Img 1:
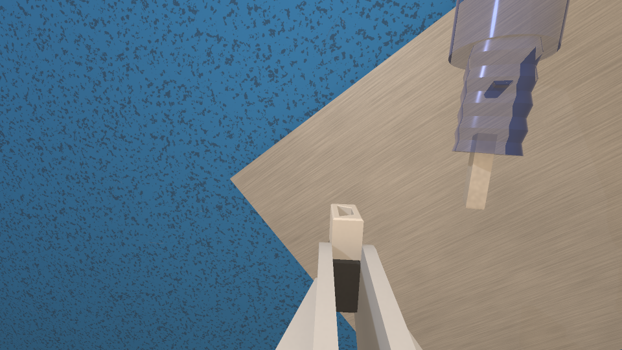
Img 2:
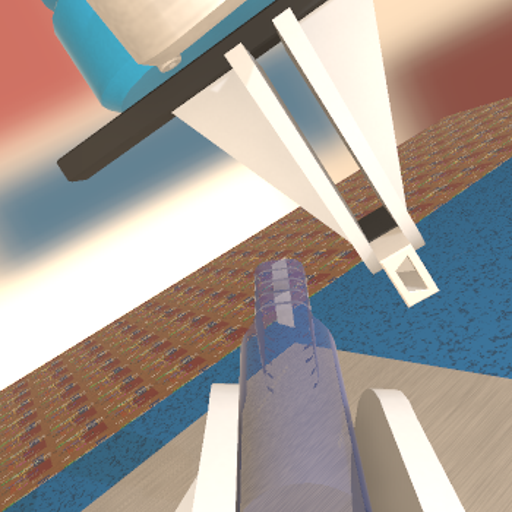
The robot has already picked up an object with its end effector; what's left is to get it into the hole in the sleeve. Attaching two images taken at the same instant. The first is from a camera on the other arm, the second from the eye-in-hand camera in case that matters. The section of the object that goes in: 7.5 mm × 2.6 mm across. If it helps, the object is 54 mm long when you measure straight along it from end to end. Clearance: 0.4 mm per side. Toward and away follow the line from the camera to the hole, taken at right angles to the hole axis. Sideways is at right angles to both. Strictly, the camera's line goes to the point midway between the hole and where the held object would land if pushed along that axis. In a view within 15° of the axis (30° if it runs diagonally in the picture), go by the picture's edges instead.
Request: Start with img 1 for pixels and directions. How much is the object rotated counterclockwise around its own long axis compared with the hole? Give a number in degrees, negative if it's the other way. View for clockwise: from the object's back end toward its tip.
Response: -25

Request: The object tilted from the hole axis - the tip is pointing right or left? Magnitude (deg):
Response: Left, 2 degrees

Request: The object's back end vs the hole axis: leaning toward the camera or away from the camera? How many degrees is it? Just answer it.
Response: Away, 2 degrees

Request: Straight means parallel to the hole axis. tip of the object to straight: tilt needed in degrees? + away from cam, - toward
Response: +2°

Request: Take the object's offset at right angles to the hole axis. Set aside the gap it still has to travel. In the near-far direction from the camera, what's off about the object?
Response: It's too near the camera.

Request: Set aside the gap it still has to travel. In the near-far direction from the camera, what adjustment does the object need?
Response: Move it farther from the camera.
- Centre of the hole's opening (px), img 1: (345, 210)
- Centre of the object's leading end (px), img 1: (472, 205)
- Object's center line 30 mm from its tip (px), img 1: (505, 15)
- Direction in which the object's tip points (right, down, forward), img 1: [-0.08, 0.99, 0.13]
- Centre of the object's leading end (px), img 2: (280, 274)
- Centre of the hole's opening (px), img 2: (410, 277)
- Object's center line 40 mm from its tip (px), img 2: (296, 437)
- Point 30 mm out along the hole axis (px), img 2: (466, 367)
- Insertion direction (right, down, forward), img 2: [0.01, -0.40, 0.92]
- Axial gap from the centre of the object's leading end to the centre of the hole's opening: 7.5 mm
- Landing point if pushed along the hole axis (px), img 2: (278, 257)
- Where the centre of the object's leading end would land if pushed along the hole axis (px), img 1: (466, 246)

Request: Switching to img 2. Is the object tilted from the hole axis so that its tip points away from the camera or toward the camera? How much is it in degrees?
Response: Toward, 2 degrees

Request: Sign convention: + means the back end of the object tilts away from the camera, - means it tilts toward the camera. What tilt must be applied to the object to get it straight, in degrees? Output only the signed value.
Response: -2
